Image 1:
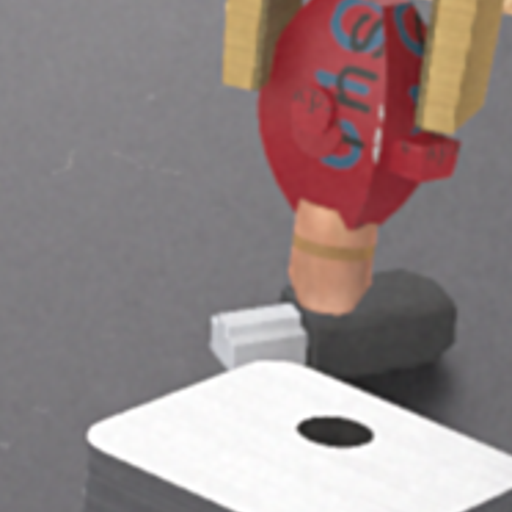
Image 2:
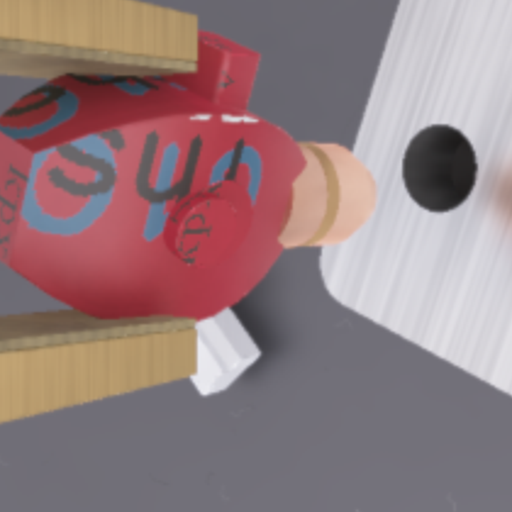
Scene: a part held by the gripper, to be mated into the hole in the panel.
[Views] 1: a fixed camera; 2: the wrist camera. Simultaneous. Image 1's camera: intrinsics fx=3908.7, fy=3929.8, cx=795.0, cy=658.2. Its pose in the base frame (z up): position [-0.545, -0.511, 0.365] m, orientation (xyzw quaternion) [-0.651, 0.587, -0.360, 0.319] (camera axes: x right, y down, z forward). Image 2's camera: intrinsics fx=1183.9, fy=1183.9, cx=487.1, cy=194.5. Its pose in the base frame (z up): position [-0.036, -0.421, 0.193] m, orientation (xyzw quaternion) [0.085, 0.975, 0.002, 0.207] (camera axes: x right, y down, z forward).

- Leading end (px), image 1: (325, 304)
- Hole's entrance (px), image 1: (335, 431)
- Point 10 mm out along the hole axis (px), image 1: (341, 379)
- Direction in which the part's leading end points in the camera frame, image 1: [-0.17, 0.92, 0.35]
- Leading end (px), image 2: (352, 194)
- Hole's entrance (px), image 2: (438, 168)
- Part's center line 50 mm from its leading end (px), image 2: (34, 194)
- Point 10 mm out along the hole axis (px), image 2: (403, 167)
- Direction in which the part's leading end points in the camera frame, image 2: [0.59, 0.00, 0.81]
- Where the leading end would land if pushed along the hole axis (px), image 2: (438, 194)
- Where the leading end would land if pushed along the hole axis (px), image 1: (312, 426)
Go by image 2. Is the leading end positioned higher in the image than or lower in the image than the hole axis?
Lower
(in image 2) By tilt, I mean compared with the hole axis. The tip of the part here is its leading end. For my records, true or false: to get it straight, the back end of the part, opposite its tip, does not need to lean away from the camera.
True
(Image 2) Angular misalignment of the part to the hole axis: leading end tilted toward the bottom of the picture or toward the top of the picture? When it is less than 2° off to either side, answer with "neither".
neither
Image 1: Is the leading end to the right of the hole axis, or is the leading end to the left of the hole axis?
Left
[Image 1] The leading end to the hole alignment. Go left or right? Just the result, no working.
Right
